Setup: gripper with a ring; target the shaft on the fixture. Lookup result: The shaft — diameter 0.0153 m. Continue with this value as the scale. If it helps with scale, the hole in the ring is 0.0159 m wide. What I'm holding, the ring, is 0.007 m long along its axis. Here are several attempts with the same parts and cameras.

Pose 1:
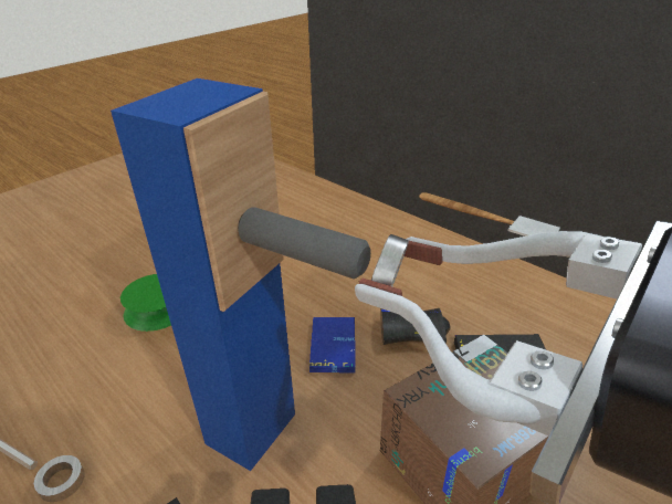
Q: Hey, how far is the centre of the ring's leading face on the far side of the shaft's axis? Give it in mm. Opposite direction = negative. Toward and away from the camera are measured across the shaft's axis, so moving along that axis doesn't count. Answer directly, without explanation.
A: -0.1
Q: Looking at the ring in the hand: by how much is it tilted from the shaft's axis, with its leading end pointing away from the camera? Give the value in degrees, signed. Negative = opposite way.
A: -15.9
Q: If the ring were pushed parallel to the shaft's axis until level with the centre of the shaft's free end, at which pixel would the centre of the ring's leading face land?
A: (364, 260)
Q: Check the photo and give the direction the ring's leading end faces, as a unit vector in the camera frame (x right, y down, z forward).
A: [-0.92, -0.35, 0.18]
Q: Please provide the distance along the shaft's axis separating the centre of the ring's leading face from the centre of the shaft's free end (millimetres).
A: 6.1 mm

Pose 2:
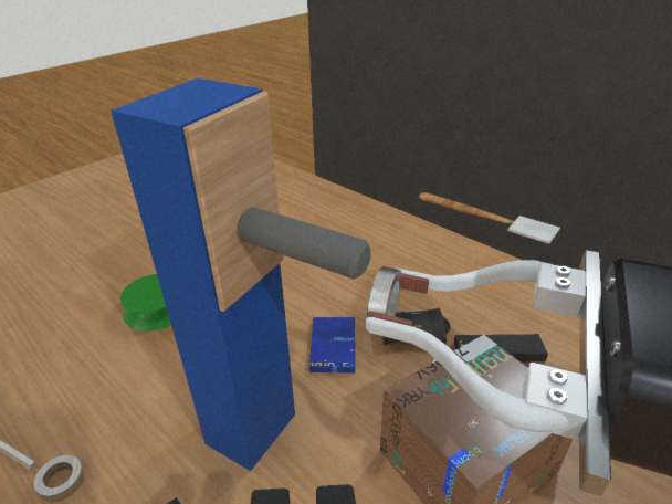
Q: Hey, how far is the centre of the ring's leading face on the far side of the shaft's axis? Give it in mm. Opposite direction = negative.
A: 17.1
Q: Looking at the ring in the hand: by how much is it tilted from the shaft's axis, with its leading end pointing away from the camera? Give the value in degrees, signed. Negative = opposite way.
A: -7.0
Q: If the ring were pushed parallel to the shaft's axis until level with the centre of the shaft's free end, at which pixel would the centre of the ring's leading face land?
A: (369, 294)
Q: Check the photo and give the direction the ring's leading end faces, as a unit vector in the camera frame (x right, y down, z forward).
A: [-0.92, -0.20, 0.33]
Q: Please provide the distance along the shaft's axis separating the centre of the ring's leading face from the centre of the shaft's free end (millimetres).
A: 3.1 mm

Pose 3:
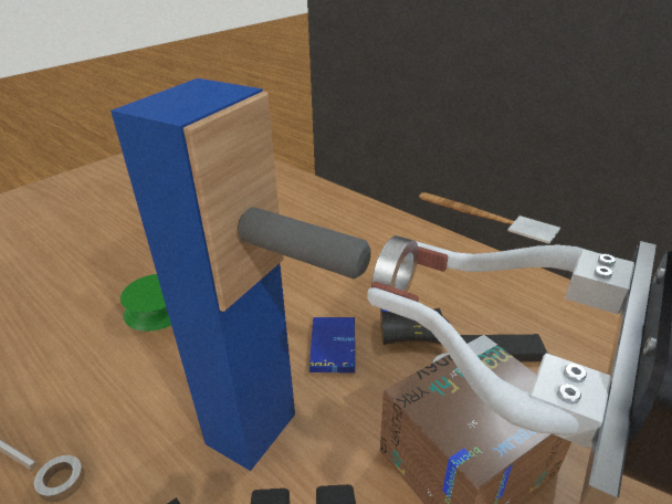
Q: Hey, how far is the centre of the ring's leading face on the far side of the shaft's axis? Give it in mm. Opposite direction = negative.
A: 0.0
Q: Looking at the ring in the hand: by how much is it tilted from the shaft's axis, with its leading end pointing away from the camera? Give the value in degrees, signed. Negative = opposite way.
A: 0.0
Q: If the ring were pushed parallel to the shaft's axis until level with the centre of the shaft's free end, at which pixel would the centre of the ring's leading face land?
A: (364, 261)
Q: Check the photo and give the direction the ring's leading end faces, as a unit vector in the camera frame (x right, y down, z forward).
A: [-0.85, -0.29, 0.44]
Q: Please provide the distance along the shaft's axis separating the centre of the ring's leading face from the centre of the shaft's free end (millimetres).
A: 9.2 mm
